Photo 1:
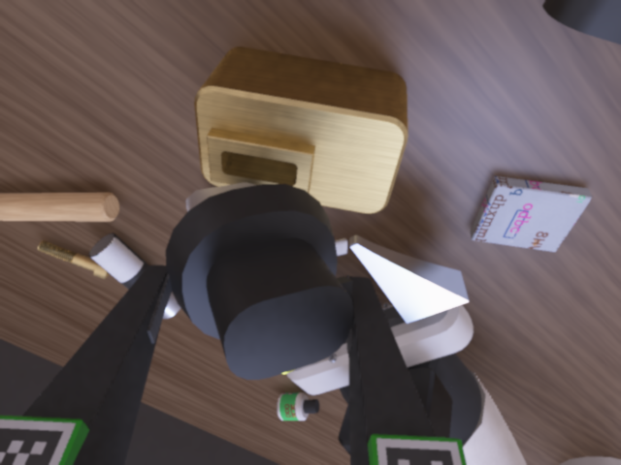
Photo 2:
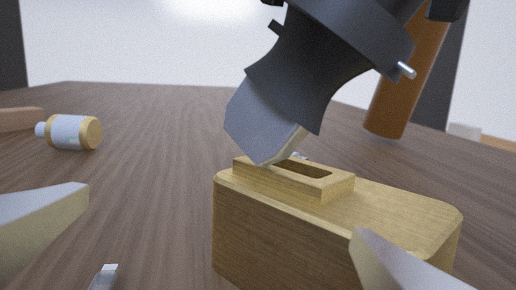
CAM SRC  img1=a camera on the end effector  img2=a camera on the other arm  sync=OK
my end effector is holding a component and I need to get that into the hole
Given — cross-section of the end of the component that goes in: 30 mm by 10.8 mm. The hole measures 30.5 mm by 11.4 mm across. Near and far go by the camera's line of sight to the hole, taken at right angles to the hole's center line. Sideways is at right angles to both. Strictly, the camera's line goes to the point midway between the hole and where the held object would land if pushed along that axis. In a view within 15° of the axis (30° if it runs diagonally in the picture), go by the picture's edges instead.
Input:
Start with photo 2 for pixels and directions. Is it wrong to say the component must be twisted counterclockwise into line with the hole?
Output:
Yes

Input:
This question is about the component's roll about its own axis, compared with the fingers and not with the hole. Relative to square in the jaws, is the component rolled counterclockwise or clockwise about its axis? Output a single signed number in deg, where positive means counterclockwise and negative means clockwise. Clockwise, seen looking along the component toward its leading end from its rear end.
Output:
4

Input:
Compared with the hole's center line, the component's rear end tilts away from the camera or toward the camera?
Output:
toward

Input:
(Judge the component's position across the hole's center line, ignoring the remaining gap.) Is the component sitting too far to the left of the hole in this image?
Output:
Yes

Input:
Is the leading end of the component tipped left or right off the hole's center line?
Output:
left
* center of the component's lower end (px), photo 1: (222, 195)
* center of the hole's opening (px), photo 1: (259, 168)
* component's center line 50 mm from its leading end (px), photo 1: (255, 261)
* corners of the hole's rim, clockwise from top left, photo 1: (220, 150), (298, 163), (295, 187), (221, 173)
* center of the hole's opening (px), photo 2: (291, 165)
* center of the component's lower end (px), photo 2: (244, 146)
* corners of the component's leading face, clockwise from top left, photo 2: (221, 126), (234, 128), (268, 166), (256, 166)
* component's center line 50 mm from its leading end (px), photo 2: (331, 30)
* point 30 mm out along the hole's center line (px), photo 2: (298, 84)
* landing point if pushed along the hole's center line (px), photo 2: (244, 162)
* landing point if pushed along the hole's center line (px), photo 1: (226, 185)
